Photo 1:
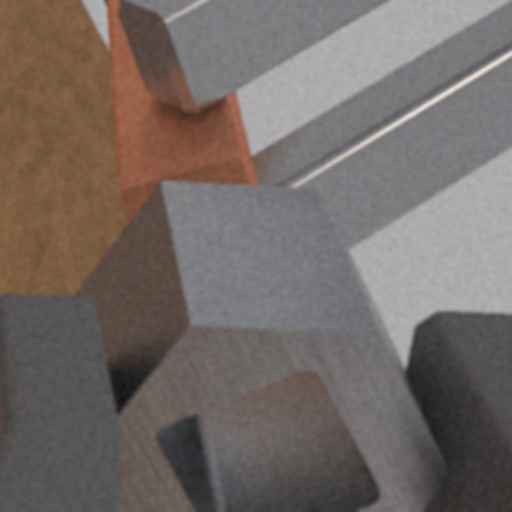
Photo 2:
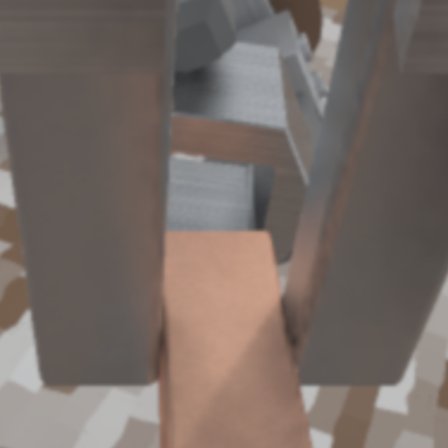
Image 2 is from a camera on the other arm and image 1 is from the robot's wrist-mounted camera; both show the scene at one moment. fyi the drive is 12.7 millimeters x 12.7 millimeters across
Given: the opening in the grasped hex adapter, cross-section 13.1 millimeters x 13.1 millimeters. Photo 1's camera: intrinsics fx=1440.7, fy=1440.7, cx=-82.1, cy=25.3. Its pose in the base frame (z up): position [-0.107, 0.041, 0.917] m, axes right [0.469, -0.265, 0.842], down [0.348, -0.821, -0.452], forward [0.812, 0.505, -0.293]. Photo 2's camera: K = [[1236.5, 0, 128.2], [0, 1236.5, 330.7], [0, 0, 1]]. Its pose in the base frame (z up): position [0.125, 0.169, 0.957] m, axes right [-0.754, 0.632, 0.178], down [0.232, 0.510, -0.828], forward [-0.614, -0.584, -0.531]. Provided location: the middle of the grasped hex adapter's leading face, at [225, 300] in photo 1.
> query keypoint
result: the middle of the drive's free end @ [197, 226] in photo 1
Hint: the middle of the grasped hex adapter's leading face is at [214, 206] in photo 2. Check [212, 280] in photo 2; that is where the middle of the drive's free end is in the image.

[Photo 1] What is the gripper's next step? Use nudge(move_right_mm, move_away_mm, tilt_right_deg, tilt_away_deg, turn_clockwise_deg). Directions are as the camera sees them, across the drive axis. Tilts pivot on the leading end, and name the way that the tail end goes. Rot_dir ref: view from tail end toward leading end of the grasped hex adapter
nudge(-1.5, 1.4, -2, 3, 7)
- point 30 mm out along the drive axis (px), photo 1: [227, 422]
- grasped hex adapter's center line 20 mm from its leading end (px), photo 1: [260, 436]
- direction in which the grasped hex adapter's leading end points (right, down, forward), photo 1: [0.06, -0.34, 0.94]
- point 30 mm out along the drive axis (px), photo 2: [199, 166]
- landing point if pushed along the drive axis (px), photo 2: [222, 267]
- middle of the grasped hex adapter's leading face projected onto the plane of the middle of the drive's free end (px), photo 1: [210, 212]
